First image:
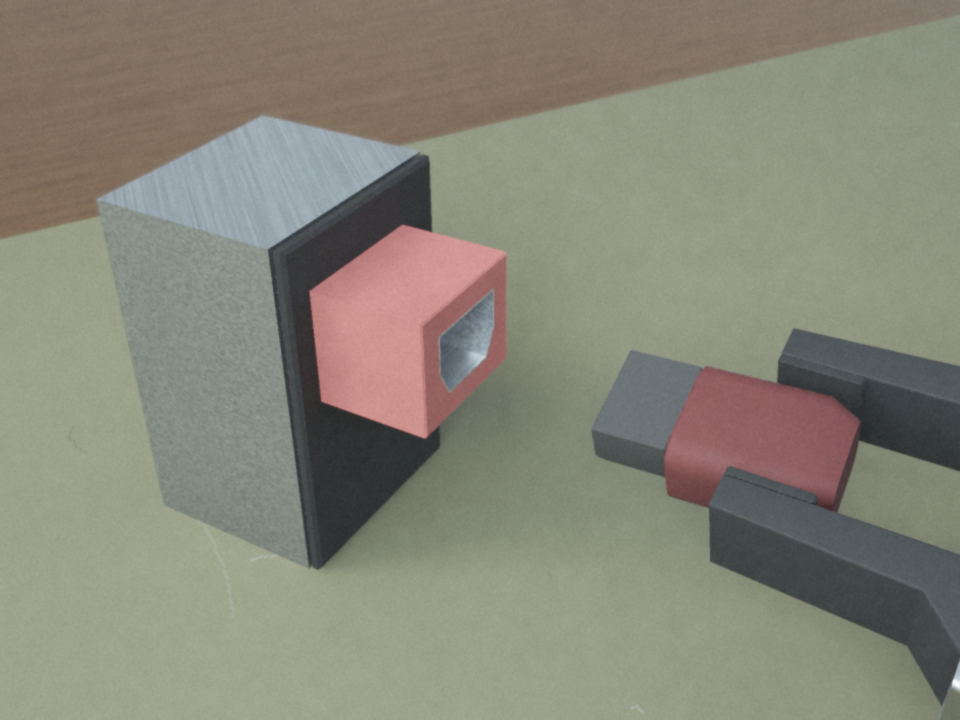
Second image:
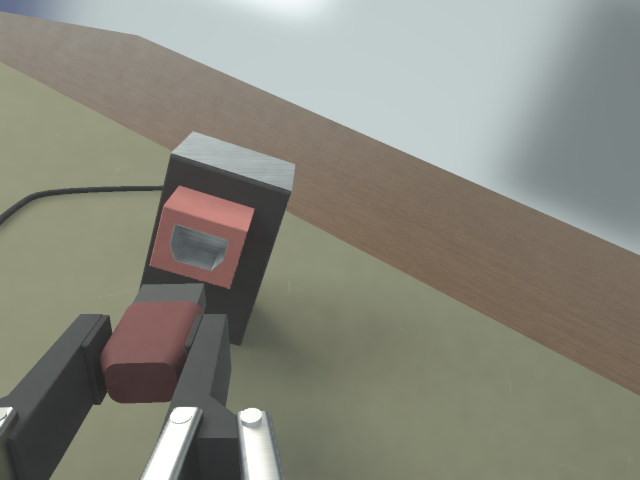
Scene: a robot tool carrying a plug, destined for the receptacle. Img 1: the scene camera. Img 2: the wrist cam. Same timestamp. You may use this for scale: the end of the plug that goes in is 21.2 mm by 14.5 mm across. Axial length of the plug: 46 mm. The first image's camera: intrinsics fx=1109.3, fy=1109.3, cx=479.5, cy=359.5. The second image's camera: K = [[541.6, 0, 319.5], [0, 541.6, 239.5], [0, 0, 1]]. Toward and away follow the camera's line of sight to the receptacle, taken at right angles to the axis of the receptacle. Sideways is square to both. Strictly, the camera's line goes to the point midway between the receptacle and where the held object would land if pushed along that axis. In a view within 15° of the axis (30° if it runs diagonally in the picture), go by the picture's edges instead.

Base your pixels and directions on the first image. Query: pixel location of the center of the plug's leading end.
(614, 410)

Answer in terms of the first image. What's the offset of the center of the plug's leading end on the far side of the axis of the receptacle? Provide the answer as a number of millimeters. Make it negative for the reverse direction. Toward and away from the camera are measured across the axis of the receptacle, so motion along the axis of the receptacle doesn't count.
3.7

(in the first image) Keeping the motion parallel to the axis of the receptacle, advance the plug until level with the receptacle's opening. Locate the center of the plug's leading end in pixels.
(469, 364)

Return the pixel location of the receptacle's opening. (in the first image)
(467, 343)

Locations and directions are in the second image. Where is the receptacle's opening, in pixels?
(197, 249)

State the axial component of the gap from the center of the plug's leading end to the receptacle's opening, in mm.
34.3

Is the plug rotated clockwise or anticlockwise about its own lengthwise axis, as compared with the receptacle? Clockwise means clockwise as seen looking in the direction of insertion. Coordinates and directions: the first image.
Anticlockwise

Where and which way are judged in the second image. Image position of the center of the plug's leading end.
(175, 302)

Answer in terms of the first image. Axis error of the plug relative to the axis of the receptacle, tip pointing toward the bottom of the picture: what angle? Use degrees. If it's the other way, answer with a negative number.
2

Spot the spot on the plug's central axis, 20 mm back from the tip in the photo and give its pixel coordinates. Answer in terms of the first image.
(709, 436)

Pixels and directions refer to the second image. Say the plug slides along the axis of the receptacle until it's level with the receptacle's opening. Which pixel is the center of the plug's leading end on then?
(195, 261)

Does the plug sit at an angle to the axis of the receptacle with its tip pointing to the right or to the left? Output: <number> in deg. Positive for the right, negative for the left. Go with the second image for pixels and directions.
-2
